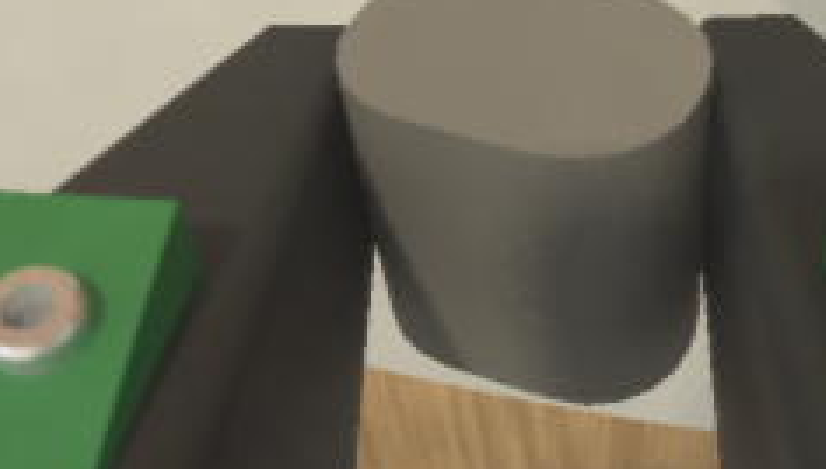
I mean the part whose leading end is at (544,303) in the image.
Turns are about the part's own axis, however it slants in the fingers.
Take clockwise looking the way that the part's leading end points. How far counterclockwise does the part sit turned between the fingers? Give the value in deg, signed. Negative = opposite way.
-22
